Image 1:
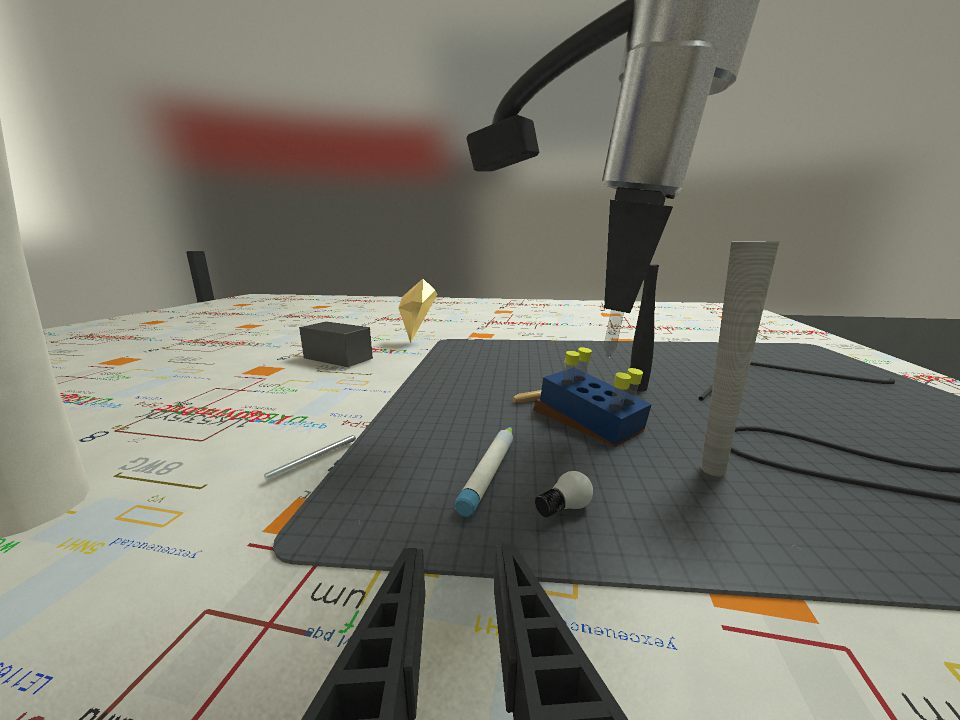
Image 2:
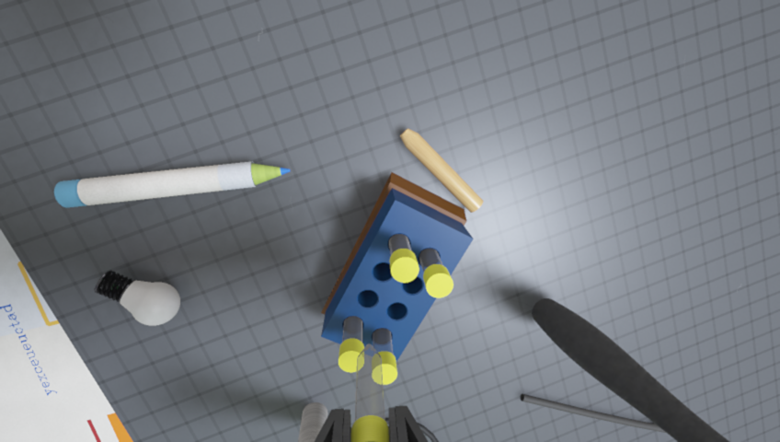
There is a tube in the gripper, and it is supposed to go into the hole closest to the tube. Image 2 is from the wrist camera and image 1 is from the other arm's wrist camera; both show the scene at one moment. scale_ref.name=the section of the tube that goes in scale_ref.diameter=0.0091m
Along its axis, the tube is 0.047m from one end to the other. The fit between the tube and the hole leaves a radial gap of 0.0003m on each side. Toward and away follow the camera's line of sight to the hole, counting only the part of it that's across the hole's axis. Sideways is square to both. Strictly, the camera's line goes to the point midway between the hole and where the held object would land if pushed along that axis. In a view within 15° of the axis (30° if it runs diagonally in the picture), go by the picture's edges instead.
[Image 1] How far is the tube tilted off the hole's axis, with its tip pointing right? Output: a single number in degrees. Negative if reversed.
0
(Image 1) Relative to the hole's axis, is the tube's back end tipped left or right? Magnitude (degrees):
0°
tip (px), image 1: (607, 356)
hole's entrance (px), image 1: (598, 398)
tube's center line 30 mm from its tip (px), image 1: (615, 318)
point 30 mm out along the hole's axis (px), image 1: (606, 363)
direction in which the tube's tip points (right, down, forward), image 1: [-0.07, 0.92, 0.39]
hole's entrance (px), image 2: (367, 299)
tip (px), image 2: (369, 346)
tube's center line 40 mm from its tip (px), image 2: (370, 434)
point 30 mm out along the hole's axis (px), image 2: (368, 338)
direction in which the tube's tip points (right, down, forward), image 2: [-0.07, -0.33, 0.94]
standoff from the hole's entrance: 35.2 mm
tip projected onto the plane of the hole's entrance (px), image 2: (368, 299)
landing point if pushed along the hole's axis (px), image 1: (598, 398)
